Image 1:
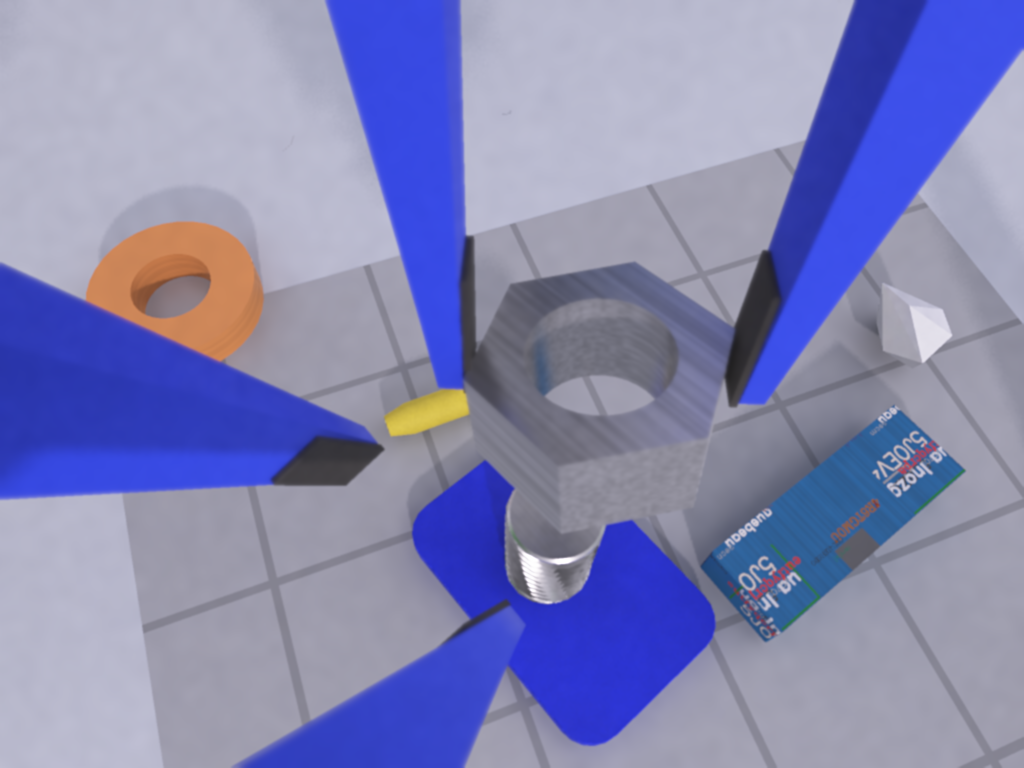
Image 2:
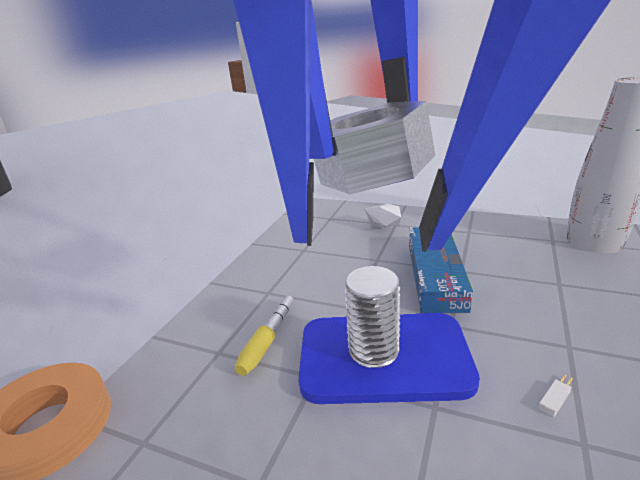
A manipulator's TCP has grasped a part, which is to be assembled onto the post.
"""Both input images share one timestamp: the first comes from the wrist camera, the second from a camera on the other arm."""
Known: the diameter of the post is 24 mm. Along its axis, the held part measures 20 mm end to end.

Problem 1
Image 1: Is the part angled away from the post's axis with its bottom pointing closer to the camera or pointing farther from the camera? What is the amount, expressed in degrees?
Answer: closer, 9 deg

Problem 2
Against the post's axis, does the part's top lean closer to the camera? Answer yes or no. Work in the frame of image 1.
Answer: no

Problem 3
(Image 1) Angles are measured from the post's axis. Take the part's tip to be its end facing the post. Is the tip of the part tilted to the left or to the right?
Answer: The tip is tilted to the right.

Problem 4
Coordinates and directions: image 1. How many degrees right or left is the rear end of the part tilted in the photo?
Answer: 7° left.
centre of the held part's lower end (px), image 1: (598, 428)
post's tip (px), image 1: (556, 513)
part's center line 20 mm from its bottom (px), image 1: (600, 355)
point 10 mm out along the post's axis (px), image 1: (559, 498)
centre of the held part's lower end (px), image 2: (377, 171)
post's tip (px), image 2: (371, 279)
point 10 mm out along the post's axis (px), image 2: (371, 259)
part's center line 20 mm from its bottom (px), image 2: (365, 118)
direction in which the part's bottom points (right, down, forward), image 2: [0.27, 0.87, 0.40]
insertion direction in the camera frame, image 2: [0.08, 0.88, 0.47]
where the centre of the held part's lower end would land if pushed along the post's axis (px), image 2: (378, 275)
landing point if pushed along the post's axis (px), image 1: (575, 515)
